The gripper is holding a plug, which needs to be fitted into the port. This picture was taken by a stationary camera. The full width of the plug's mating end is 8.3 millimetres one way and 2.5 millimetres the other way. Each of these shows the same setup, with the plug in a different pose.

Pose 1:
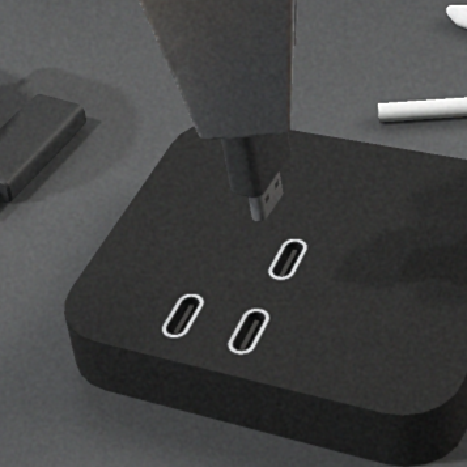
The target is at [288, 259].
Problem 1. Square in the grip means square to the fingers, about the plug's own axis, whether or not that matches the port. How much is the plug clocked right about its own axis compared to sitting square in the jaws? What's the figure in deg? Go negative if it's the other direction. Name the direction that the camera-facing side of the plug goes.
-22

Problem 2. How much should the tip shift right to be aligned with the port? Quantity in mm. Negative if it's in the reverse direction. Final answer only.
2.2

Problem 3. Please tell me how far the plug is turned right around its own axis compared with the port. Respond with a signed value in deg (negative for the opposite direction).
-4

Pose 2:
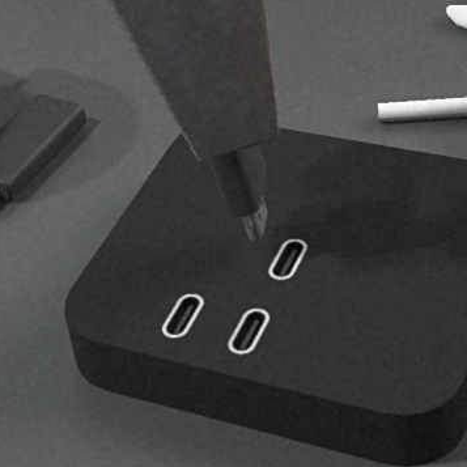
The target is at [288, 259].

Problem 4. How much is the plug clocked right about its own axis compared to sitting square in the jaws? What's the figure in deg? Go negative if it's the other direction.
-19

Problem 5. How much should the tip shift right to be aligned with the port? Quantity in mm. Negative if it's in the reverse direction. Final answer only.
4.2

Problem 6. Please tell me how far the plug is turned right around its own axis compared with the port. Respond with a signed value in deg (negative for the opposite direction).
15

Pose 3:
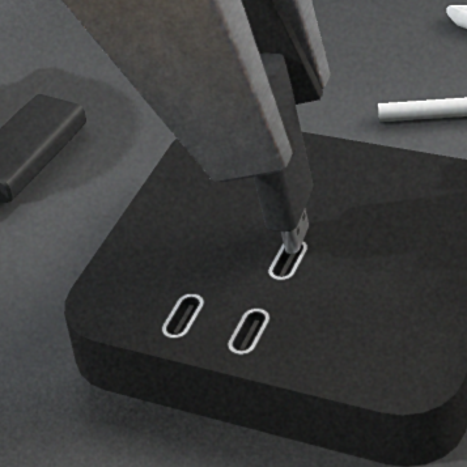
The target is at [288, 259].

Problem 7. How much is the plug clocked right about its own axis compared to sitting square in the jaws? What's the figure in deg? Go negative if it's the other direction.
0

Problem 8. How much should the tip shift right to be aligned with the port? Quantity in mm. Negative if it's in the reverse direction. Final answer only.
-2.0

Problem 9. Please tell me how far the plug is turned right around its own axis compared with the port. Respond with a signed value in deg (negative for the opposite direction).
5

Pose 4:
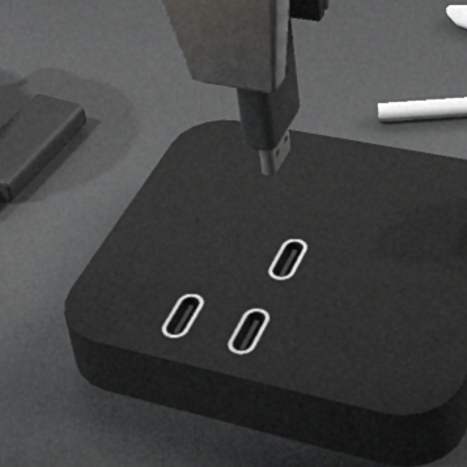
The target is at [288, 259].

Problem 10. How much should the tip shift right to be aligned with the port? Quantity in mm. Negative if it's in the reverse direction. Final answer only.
0.0

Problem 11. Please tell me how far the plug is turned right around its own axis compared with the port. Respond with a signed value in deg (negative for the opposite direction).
0

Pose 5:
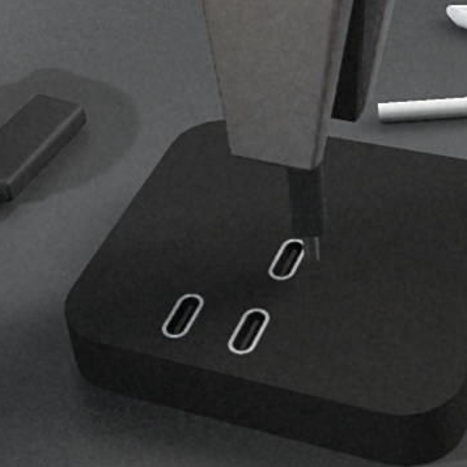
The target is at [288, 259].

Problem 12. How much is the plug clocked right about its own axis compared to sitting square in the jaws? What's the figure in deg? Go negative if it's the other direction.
24

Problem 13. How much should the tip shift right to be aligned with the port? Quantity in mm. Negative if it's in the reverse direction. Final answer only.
-4.0

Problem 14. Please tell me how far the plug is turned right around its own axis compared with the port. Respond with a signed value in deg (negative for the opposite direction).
24

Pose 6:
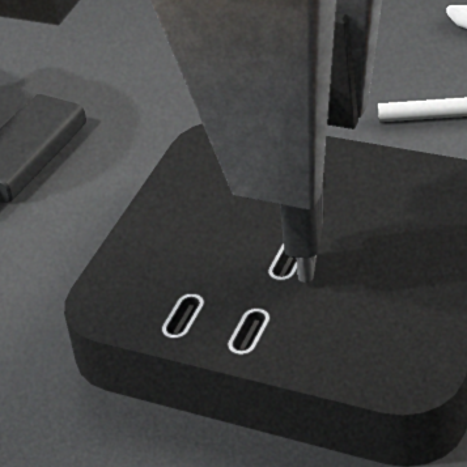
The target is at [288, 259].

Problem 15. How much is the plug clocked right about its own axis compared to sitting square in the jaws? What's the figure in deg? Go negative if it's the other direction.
15

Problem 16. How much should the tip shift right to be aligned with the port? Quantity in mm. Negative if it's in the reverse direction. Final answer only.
-3.1

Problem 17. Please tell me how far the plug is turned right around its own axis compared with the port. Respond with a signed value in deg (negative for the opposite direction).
15

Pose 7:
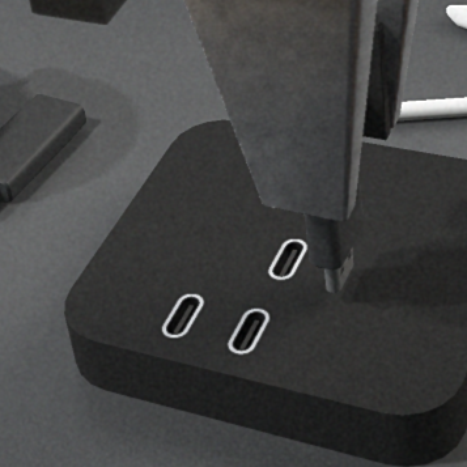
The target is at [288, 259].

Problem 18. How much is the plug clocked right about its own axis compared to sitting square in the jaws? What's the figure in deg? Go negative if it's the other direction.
0

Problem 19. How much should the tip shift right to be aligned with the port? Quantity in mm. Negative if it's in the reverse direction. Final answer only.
-8.2

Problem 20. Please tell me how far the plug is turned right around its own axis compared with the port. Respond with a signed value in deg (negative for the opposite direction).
0

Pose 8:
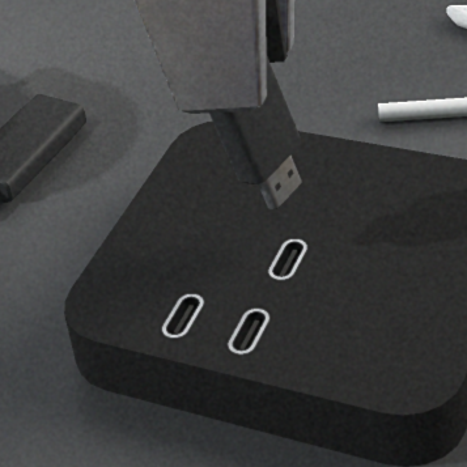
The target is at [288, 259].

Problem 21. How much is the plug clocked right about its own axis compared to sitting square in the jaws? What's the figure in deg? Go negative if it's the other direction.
-28

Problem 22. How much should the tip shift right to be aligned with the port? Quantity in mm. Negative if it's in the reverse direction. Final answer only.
-0.8

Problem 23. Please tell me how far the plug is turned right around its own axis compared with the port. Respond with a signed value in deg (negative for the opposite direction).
-14
